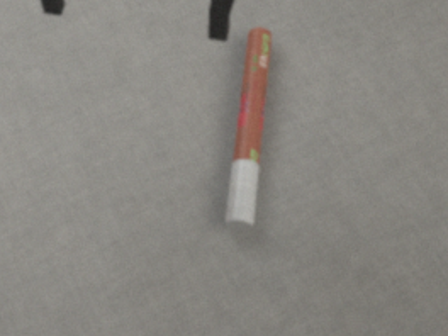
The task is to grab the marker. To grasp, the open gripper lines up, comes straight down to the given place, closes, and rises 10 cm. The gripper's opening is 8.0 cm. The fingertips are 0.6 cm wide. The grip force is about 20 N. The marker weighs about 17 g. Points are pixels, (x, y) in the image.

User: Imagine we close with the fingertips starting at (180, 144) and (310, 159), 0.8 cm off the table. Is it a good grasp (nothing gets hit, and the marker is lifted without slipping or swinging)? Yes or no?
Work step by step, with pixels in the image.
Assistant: Way in: clear.
The fingers overlap it by 0.8 cm from their tips.
Width at the pads: 1.5 cm
Once gripped, the pads press on it about 5° from head-on.
Weight: about 17 g
Center of mass: (250, 124), 2.0 cm horizontally from the middle of where it's gripped
The pads can hold that.
Answer: Yes
